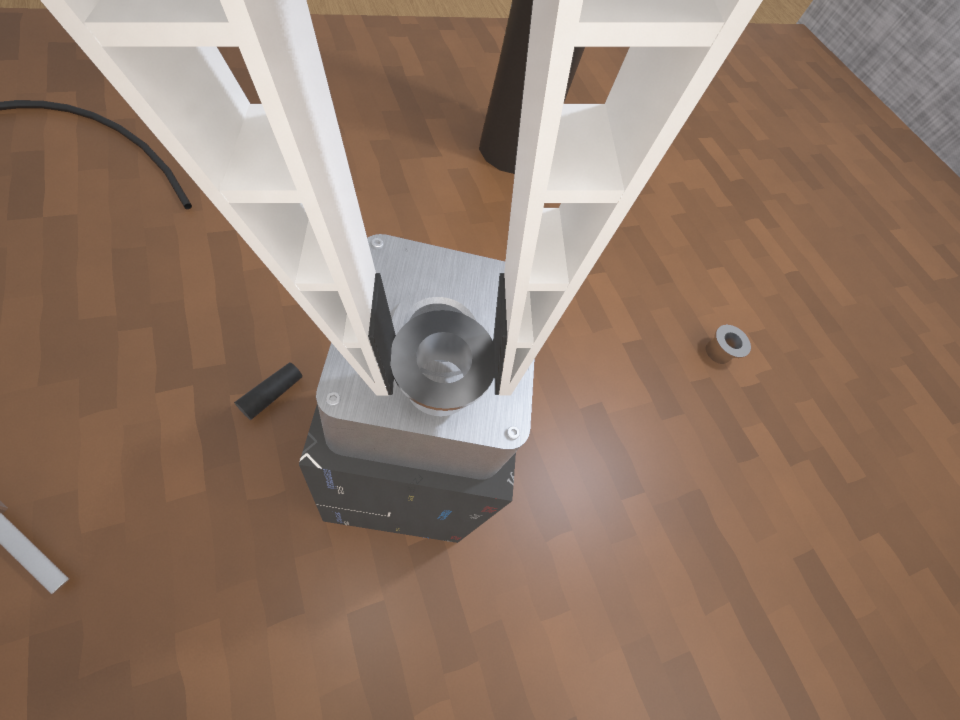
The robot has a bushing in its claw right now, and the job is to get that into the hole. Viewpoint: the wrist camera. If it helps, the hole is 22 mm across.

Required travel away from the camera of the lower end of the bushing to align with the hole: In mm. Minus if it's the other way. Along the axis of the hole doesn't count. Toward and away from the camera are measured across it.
20.9

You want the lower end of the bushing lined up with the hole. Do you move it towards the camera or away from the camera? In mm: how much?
away, 20.9 mm

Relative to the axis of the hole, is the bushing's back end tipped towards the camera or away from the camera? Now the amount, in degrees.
towards, 5.1°

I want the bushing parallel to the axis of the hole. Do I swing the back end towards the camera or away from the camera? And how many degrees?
away, 5.1°

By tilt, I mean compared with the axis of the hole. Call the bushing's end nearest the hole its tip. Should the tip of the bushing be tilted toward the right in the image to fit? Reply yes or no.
no

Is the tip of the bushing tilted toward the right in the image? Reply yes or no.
yes
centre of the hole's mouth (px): (441, 328)
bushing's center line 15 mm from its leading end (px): (443, 362)
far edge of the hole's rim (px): (449, 302)
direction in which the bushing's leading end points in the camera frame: [-0.11, 0.40, 0.91]
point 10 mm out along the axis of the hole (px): (446, 311)
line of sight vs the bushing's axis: 21.6°
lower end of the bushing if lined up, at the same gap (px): (442, 323)
